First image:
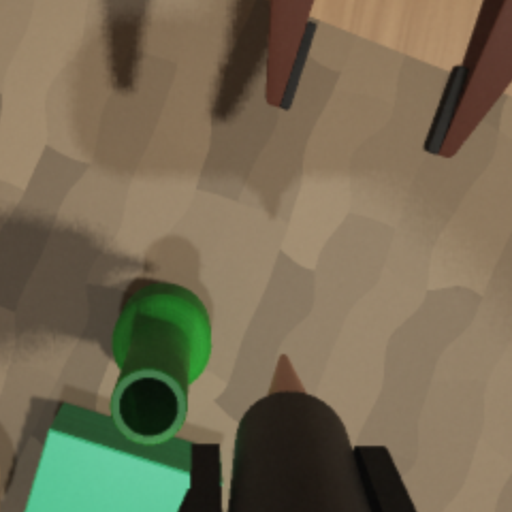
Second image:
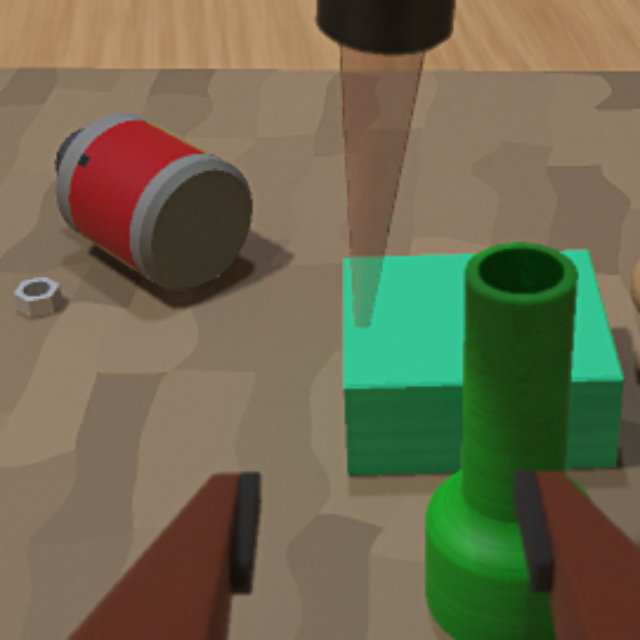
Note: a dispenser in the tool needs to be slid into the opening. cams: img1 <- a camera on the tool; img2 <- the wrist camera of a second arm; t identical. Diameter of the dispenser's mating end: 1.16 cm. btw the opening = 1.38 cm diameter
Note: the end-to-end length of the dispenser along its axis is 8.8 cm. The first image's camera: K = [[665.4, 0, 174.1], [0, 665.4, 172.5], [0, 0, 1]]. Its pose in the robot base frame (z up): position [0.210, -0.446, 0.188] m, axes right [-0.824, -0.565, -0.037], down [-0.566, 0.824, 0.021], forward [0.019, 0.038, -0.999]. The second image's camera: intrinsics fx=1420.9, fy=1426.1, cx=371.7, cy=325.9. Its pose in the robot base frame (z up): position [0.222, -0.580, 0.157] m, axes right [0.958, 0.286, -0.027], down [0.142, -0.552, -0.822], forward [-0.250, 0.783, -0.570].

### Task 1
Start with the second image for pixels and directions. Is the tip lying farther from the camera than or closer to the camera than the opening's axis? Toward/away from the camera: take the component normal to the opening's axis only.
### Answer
Closer
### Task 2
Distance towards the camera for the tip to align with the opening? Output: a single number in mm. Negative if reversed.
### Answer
-22.7
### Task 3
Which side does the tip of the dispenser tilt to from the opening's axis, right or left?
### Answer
Left
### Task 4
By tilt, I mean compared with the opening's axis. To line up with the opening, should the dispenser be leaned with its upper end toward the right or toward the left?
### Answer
Its upper end should be leaned toward the left.
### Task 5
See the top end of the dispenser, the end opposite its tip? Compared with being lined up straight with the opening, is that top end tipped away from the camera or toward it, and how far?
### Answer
Away from the camera, 2 degrees.
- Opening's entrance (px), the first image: [148, 406]
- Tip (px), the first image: [283, 359]
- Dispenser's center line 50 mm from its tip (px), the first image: [293, 461]
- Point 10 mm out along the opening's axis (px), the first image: [145, 424]
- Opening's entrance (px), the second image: [521, 270]
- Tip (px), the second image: [362, 324]
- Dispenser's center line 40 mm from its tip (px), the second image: [381, 63]
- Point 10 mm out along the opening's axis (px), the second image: [523, 215]
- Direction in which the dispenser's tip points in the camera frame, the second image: [-0.07, 0.84, 0.54]
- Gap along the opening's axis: 5.3 mm
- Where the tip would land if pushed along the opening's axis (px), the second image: [363, 354]
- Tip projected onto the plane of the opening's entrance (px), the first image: [280, 352]
